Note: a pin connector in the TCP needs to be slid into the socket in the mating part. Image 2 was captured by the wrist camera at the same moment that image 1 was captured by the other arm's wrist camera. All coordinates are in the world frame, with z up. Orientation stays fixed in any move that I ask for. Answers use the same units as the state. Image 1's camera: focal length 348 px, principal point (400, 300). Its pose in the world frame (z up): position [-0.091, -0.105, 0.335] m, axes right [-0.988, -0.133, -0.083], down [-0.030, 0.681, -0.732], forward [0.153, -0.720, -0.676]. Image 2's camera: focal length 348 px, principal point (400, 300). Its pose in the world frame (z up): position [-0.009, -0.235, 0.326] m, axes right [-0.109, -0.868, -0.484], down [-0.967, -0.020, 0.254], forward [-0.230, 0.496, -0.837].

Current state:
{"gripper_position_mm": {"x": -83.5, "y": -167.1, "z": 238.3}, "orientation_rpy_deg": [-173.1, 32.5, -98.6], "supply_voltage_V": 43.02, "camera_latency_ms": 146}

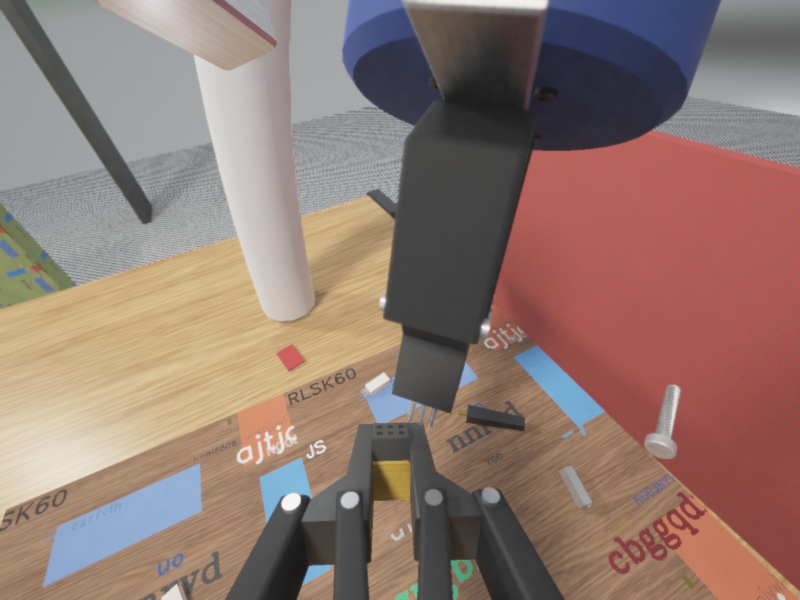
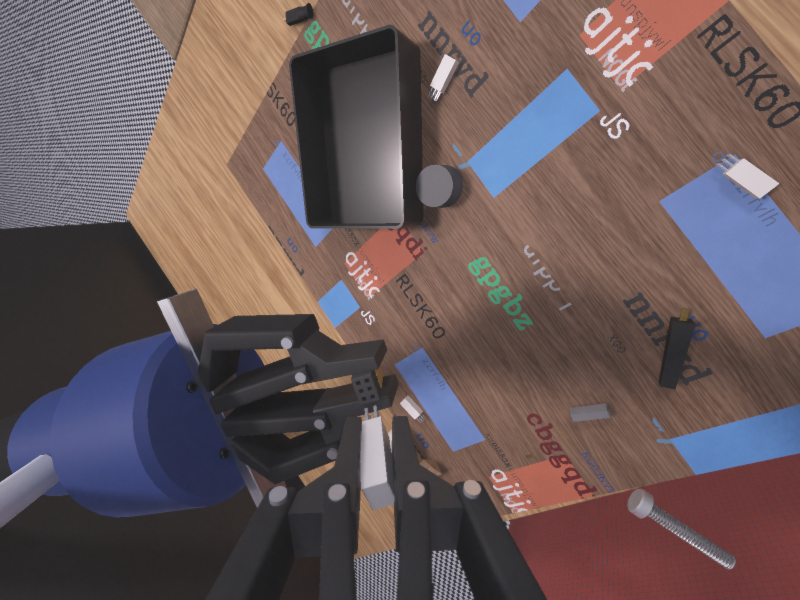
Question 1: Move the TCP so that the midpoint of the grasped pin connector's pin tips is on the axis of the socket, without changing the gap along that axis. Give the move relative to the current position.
{"x": 9.1, "y": 1.8, "z": 1.0}
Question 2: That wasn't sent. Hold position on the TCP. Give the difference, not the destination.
{"x": 0.0, "y": 0.0, "z": 0.0}
